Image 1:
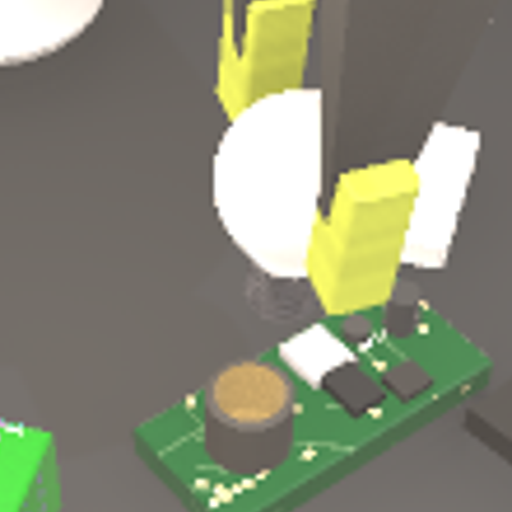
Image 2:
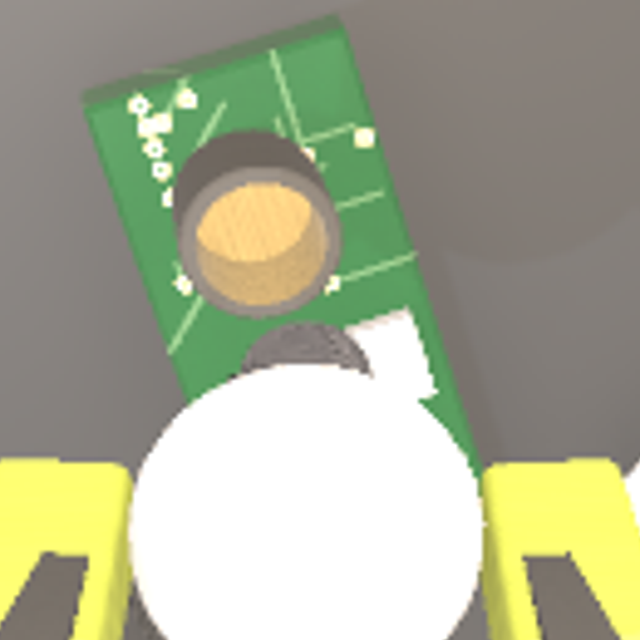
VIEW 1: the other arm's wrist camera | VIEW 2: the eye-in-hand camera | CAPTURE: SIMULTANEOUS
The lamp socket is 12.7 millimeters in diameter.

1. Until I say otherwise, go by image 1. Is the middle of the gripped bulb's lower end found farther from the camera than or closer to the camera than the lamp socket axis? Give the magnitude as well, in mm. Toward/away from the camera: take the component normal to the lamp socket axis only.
3.9 mm farther
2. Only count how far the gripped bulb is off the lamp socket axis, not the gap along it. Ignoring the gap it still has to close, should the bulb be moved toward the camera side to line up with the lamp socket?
Yes
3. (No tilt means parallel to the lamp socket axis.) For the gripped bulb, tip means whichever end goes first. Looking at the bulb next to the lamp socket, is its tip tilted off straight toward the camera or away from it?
Its tip is tilted off away from the camera.
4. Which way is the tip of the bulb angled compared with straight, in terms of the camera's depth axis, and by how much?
Away from the camera, 6°
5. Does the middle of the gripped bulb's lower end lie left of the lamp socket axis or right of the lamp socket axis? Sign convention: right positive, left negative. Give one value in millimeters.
4.1
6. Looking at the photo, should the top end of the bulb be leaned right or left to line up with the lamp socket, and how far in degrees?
Left, 4°
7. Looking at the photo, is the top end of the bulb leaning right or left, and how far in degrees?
Right, 4°
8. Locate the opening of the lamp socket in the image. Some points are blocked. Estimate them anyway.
(250, 392)
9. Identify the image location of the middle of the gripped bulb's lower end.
(280, 295)
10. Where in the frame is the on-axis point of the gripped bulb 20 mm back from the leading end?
(294, 213)
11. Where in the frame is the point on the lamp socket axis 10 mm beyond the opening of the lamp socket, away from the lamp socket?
(252, 353)
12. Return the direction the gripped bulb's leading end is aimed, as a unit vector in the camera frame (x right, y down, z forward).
[-0.08, 0.49, 0.87]
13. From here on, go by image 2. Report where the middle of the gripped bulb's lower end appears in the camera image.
(306, 378)
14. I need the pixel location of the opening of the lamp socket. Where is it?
(261, 245)
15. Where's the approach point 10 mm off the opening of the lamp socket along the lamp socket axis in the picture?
(272, 282)
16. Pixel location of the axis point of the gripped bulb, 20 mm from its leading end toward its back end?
(306, 488)
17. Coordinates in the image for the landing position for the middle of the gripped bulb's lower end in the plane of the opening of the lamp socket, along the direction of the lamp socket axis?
(280, 295)
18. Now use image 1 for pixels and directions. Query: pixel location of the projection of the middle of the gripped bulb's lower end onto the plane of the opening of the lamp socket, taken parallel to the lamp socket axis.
(274, 376)
